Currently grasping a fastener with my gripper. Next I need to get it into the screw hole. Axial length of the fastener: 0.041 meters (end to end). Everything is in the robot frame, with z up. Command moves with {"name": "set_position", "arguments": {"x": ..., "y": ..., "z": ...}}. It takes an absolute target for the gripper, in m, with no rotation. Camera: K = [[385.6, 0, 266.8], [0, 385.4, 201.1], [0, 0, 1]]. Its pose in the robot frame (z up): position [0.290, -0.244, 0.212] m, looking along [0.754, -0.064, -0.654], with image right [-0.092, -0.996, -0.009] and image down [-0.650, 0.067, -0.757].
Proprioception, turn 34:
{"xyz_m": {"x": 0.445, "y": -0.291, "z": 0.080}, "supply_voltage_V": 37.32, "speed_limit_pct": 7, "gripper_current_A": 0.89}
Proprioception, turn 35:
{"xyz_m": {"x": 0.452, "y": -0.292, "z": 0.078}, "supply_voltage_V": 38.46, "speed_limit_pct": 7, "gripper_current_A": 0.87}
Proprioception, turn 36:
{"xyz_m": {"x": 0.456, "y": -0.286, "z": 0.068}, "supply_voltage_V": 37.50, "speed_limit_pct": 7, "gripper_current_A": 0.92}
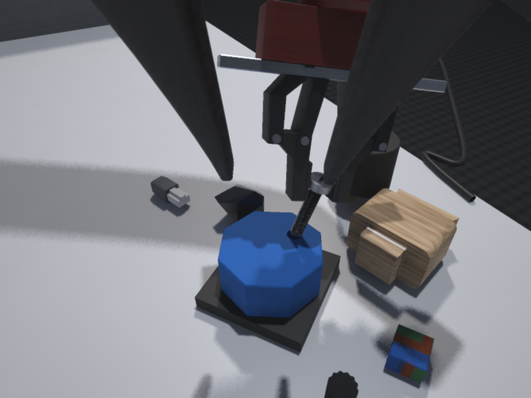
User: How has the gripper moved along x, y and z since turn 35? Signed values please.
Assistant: {"x": 0.004, "y": 0.006, "z": -0.010}

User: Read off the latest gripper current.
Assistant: 0.92 A

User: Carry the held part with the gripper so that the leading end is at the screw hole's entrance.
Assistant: {"name": "set_position", "arguments": {"x": 0.457, "y": -0.285, "z": 0.066}}
